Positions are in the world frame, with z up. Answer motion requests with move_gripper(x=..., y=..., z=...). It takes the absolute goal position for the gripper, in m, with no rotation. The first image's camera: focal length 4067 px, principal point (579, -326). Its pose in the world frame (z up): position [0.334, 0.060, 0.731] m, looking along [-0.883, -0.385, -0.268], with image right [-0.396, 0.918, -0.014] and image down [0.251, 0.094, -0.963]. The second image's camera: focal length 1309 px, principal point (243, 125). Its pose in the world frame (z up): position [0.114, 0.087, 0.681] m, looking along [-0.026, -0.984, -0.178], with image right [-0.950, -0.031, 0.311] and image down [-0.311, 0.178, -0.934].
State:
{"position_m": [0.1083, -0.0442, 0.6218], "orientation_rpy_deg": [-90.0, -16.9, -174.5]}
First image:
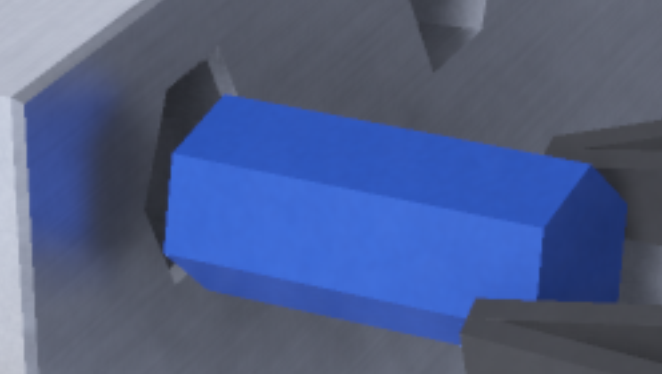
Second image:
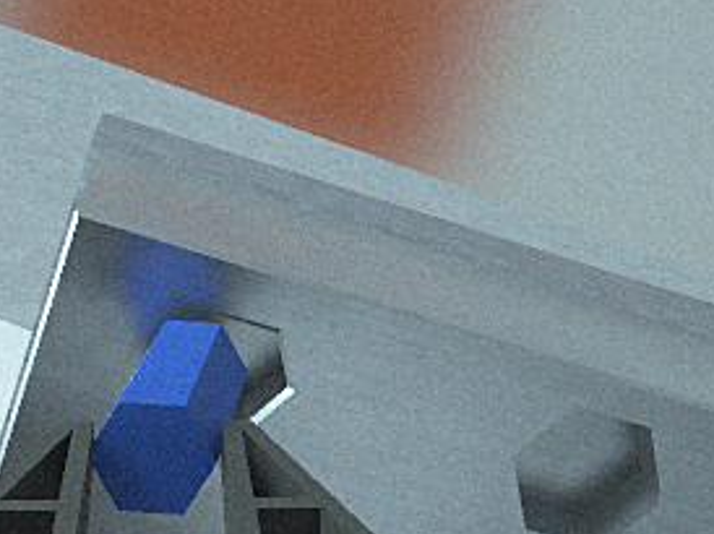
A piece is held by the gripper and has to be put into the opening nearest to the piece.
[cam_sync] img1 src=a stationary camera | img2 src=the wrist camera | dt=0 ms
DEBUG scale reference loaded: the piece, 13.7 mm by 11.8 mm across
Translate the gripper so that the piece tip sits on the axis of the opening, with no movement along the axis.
move_gripper(x=0.1029, y=-0.0445, z=0.6212)

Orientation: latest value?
[-90.0, -16.9, -174.5]
